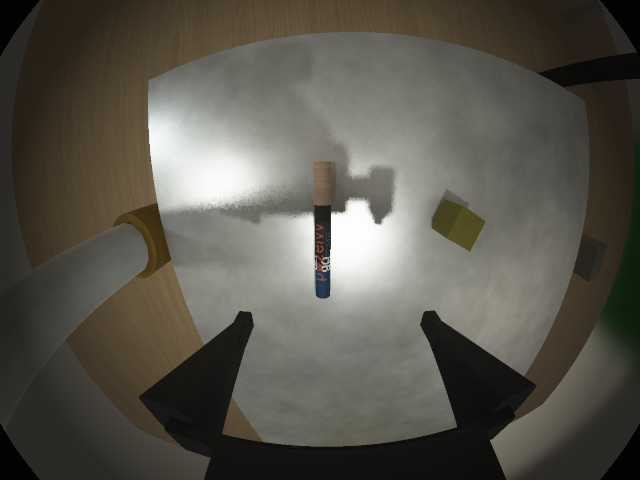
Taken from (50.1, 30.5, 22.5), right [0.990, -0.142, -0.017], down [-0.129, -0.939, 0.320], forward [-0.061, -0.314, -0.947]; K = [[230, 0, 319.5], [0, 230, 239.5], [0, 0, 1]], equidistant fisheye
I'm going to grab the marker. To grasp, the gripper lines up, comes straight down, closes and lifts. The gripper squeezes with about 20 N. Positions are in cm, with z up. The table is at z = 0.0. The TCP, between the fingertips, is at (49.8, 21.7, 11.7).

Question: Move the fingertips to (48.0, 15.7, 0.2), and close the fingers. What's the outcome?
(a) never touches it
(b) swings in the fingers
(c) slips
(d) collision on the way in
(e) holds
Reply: a

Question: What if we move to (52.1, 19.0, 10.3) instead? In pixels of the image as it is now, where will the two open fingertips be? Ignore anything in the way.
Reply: (298, 334) and (438, 328)

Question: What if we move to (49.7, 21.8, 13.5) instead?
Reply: (242, 335) and (430, 334)

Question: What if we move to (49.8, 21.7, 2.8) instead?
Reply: (278, 260) and (387, 261)

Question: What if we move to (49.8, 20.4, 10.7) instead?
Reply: (262, 323) and (414, 322)
